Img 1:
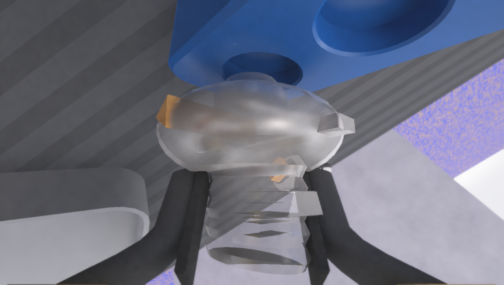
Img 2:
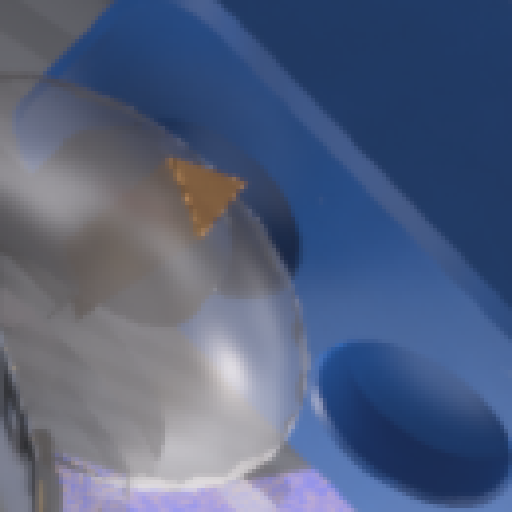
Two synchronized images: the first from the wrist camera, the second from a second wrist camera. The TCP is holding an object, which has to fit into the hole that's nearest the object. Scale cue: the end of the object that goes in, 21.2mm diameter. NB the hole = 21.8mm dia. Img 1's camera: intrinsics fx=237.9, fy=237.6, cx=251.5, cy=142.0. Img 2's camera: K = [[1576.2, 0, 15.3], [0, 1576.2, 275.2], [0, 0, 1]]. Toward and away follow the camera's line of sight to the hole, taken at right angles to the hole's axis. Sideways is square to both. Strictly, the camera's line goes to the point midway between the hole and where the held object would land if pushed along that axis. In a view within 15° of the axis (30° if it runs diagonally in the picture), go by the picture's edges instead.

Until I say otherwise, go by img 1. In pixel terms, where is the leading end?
(250, 84)

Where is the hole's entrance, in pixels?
(261, 76)

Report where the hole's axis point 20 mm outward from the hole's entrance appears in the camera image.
(257, 144)

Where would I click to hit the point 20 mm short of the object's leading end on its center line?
(250, 150)

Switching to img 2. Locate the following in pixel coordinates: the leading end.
(164, 184)

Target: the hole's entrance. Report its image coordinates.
(201, 211)

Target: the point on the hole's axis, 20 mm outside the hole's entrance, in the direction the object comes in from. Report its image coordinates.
(91, 335)

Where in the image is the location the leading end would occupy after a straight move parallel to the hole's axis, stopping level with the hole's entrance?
(169, 179)

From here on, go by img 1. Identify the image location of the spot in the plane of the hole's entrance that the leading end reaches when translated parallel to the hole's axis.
(250, 81)

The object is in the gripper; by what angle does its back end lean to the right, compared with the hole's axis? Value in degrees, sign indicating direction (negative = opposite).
3

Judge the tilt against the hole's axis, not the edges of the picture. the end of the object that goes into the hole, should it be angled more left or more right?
right

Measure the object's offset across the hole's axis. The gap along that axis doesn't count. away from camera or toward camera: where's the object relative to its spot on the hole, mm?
away from camera, 3.7 mm

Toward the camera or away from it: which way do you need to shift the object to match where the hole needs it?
Toward
